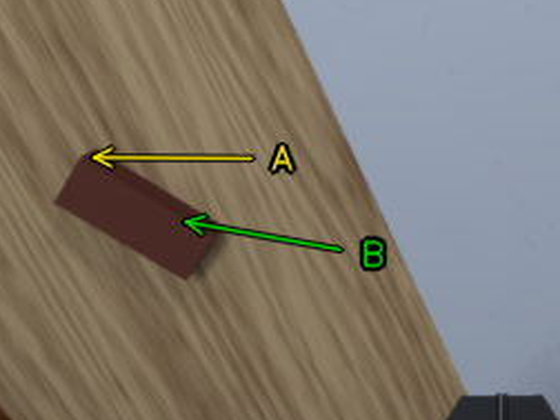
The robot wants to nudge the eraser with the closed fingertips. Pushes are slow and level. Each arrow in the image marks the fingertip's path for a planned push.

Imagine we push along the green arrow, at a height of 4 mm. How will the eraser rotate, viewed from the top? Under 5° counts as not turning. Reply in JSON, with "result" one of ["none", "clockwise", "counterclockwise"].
{"result": "none"}
